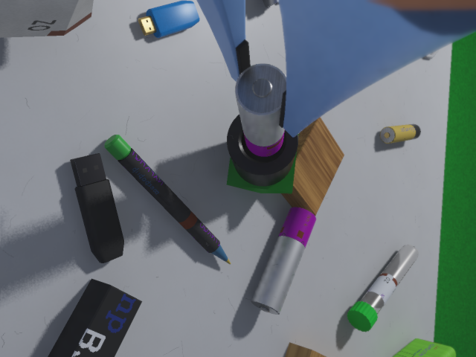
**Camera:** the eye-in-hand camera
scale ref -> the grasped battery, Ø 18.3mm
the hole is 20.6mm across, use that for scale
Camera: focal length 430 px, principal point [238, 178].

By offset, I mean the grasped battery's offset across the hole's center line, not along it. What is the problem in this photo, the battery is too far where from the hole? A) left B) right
B
